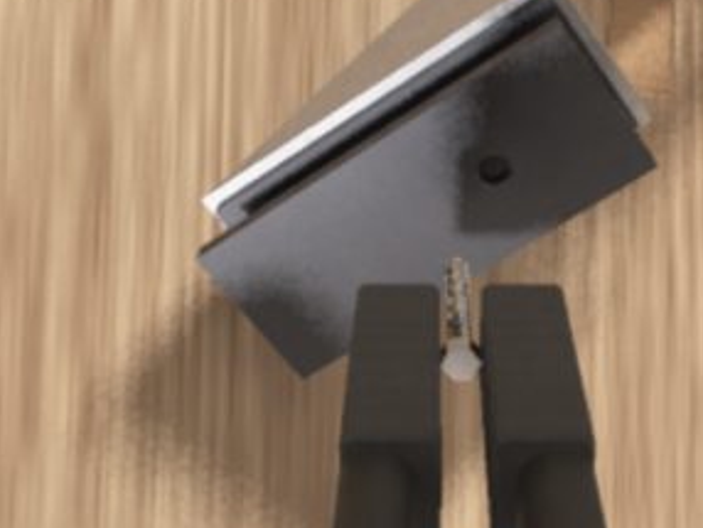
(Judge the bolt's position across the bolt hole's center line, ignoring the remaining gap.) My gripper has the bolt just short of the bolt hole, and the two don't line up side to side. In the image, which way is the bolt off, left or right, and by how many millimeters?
Left, 6.2 mm

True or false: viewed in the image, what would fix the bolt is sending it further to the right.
True

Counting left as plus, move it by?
-6.2 mm

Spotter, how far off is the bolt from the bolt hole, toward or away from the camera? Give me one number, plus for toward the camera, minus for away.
-7.7 mm

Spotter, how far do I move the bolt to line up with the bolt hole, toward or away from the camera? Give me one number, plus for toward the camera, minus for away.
+7.7 mm

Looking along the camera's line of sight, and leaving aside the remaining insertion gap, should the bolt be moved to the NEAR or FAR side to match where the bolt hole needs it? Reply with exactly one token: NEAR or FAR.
NEAR
